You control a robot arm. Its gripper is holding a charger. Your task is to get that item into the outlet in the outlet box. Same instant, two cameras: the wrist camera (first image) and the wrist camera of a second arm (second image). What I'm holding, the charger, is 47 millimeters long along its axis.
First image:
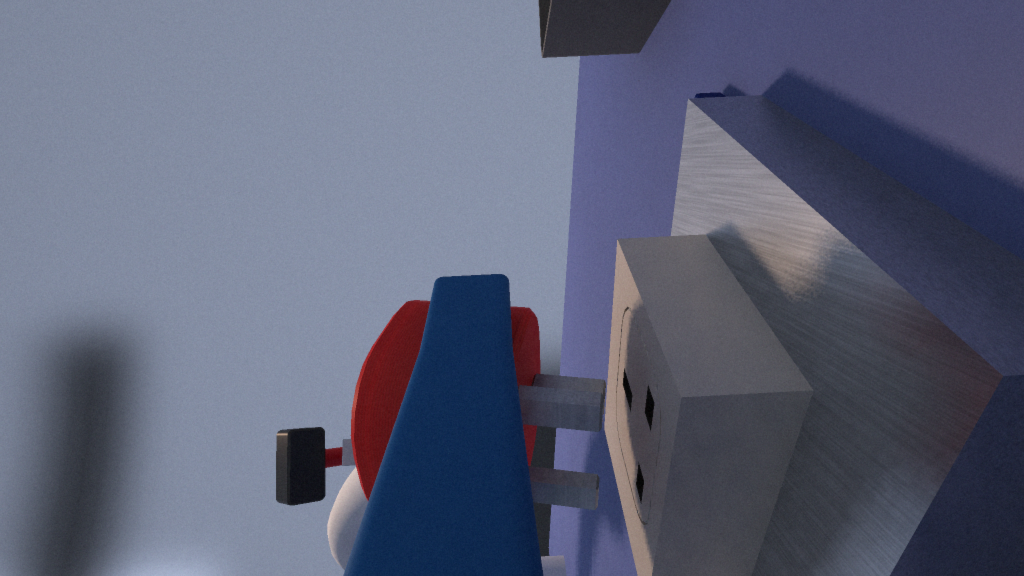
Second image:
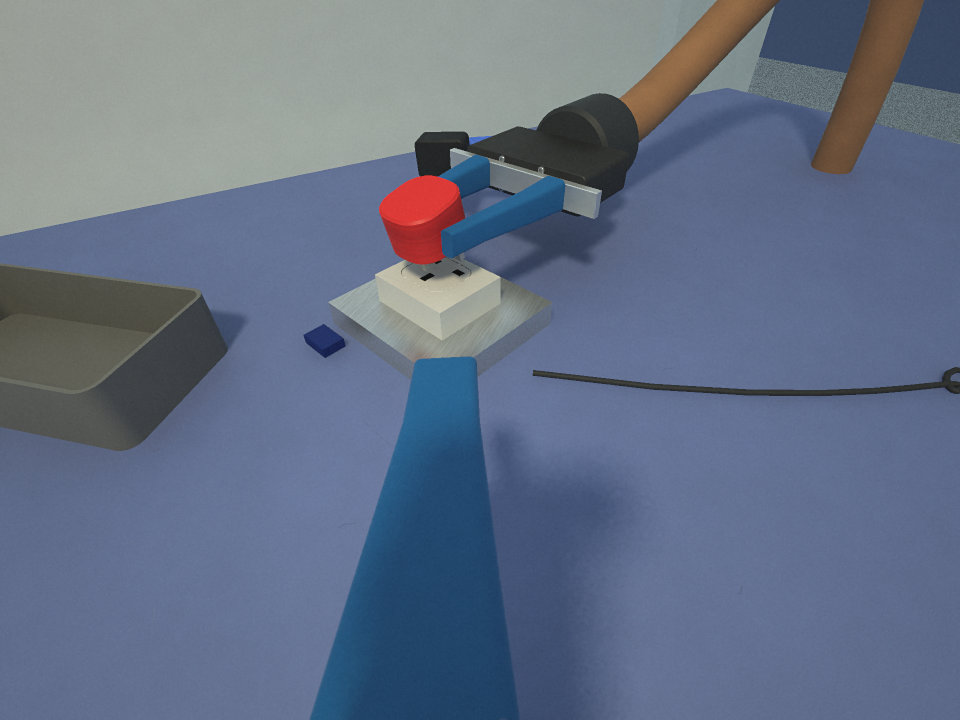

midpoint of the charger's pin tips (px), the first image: (603, 421)
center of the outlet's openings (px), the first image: (634, 413)
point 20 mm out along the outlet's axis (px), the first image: (542, 418)
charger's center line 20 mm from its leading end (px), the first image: (510, 411)
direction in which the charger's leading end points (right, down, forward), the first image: [0.98, 0.06, -0.18]
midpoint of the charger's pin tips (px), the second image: (437, 261)
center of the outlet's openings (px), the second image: (436, 272)
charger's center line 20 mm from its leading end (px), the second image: (429, 235)
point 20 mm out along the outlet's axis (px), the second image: (433, 244)
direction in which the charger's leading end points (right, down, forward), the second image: [0.16, 0.61, 0.77]
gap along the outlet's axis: 7.2 mm
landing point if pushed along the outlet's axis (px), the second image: (438, 270)
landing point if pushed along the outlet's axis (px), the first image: (636, 419)

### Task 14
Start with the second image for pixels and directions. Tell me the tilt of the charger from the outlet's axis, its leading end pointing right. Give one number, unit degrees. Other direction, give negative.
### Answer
+9

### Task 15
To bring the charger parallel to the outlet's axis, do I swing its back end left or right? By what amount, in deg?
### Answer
right, 9 degrees

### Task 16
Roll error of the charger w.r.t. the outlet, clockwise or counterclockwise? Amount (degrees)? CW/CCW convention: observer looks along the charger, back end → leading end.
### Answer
counterclockwise, 3 degrees

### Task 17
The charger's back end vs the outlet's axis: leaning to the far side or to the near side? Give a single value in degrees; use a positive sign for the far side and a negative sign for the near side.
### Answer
-9

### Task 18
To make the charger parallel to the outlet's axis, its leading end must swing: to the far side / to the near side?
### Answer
near side

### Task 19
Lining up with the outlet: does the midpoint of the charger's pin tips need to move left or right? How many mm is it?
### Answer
left, 1.4 mm

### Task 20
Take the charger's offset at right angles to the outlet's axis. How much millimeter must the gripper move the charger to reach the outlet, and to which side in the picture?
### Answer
1.4 mm to the left

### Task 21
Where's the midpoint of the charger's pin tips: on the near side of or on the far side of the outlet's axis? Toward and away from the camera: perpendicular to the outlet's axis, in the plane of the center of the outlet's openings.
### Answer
far side
